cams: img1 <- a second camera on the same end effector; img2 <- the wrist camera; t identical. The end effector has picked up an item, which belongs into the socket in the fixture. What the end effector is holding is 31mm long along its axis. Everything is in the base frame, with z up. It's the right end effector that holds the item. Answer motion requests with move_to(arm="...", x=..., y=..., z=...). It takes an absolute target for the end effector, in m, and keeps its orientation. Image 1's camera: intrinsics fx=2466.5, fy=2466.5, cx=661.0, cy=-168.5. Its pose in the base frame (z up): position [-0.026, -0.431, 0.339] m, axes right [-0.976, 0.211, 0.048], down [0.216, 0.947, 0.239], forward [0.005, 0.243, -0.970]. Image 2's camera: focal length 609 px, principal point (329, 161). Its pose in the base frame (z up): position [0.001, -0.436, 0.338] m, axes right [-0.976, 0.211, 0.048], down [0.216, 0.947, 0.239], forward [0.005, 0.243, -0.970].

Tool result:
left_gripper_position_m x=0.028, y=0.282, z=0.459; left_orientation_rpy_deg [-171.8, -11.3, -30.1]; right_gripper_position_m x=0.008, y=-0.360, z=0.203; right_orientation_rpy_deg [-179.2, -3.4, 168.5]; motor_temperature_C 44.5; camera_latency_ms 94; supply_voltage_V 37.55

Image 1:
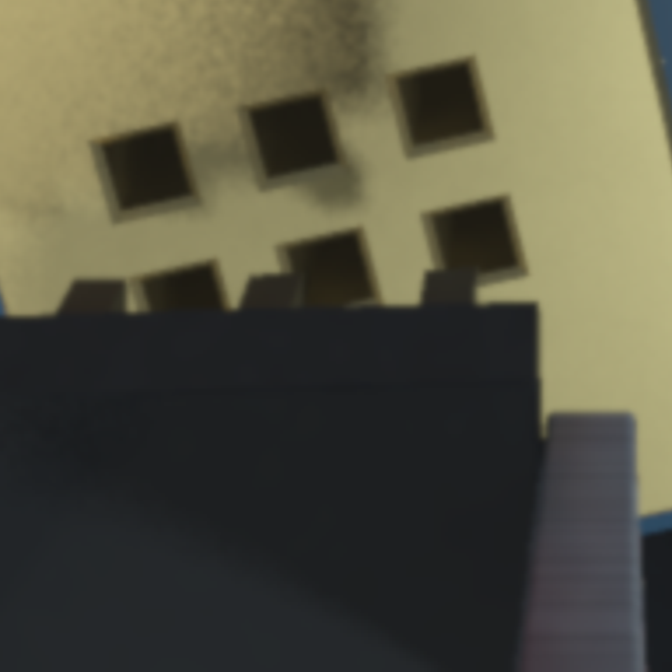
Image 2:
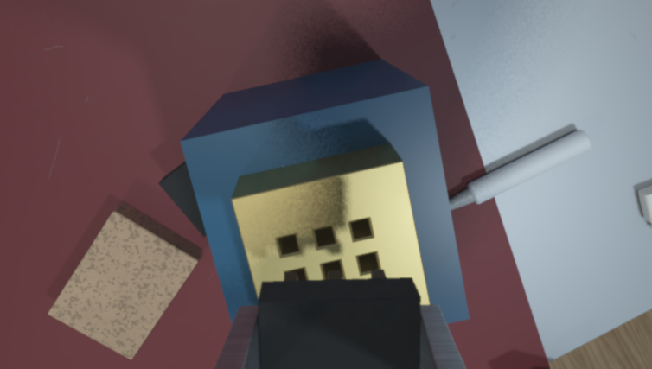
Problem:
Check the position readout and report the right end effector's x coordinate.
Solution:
0.008
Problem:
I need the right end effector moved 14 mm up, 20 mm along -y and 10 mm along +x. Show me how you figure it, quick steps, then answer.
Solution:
Now at x=0.008, y=-0.360, z=0.203
Move by x=0.010, y=-0.020, z=0.014
x: 0.008 + 0.010 = 0.018
y: -0.360 - 0.020 = -0.380
z: 0.203 + 0.014 = 0.217
Answer: move_to(arm="right", x=0.018, y=-0.380, z=0.217)
